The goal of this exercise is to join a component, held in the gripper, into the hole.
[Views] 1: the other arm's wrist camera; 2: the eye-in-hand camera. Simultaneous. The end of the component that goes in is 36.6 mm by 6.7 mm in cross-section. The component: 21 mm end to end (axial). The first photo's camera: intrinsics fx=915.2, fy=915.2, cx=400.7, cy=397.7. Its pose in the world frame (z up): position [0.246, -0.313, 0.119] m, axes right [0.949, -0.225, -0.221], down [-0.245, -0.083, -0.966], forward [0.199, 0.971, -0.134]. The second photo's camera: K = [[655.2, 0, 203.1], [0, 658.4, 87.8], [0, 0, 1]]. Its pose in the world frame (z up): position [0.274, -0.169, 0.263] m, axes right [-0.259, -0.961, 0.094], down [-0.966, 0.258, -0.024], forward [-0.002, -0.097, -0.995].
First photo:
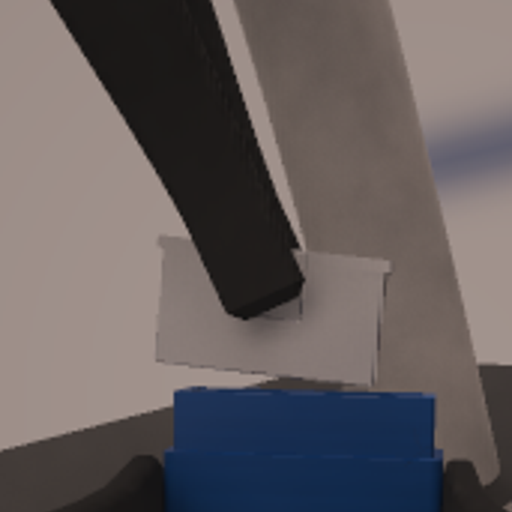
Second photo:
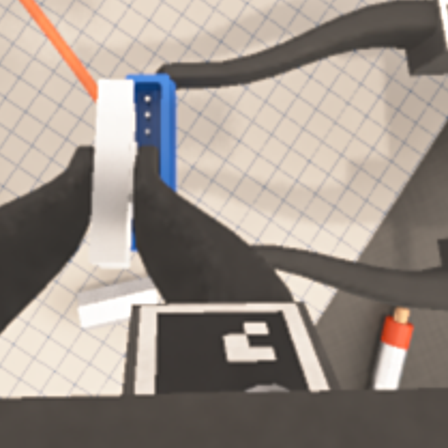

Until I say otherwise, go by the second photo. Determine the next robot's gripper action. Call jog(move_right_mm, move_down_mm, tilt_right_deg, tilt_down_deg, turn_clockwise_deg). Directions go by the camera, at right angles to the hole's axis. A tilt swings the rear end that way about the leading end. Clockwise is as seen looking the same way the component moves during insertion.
jog(6.4, -8.1, -2, 5, -1)
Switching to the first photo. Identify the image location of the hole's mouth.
(308, 392)
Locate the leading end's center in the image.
(266, 373)
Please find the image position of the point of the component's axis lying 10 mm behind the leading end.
(272, 313)
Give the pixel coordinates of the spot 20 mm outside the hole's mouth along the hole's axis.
(310, 266)
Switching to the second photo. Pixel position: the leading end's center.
(118, 187)
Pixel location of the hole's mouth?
(146, 155)
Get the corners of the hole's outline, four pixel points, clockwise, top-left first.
(133, 82), (161, 82), (160, 233), (130, 233)
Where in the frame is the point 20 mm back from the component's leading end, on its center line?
(111, 167)
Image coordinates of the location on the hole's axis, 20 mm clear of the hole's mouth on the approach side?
(141, 139)
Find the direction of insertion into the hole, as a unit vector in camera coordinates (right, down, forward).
[-0.03, 0.27, 0.96]
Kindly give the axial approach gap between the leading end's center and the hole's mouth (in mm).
2.5 mm
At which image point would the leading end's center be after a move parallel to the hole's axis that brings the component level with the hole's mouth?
(119, 189)
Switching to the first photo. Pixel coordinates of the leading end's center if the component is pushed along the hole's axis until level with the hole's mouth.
(266, 388)
